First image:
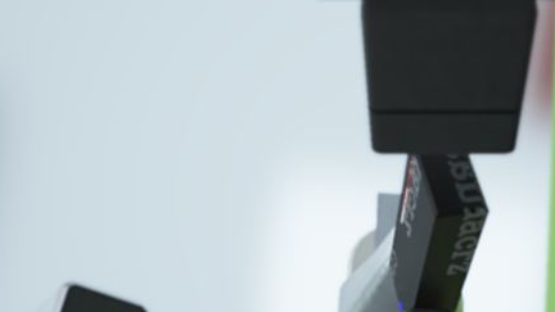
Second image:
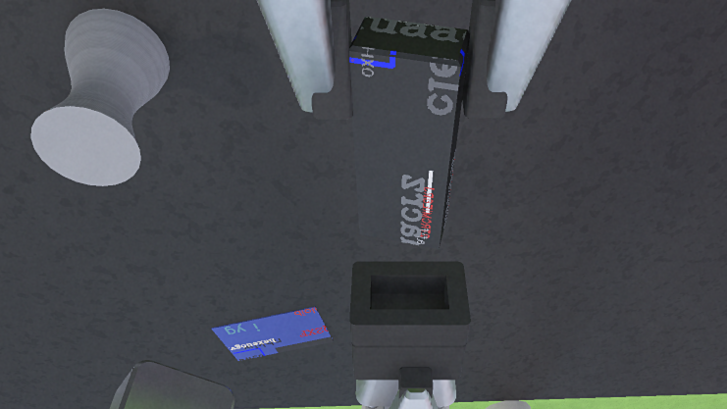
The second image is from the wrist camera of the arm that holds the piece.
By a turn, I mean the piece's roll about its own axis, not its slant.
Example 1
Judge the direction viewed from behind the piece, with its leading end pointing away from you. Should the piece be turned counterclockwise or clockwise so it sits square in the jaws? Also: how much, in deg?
Counterclockwise, 14°
